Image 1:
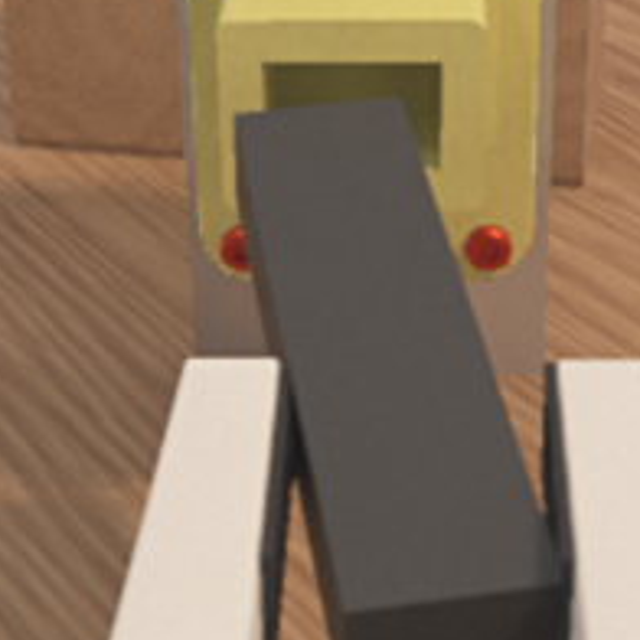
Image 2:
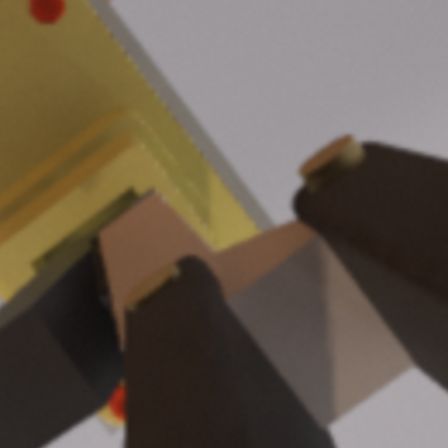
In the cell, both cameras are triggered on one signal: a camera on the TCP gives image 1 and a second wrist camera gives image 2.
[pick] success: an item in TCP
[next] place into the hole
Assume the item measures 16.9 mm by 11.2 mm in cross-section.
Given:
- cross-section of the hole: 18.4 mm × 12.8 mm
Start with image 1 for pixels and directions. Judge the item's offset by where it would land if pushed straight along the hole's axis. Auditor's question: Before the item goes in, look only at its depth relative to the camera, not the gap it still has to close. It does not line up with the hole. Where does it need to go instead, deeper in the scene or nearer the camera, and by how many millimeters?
Nearer the camera, 1 mm
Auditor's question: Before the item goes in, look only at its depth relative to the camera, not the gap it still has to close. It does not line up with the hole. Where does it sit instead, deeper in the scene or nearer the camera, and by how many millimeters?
Deeper in the scene, 1 mm
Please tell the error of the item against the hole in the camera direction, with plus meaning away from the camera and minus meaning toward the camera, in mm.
+1 mm
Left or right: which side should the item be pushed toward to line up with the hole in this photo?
right
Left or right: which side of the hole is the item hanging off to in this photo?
left
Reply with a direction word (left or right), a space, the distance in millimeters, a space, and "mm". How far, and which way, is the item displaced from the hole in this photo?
left 3 mm
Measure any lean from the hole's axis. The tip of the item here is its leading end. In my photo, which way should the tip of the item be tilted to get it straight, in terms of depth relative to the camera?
Away from the camera
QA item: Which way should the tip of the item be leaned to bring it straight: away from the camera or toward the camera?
The tip should be leaned 8.2° away from the camera.
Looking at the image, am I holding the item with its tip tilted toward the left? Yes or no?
Yes
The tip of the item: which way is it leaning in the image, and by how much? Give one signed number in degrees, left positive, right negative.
11.8°
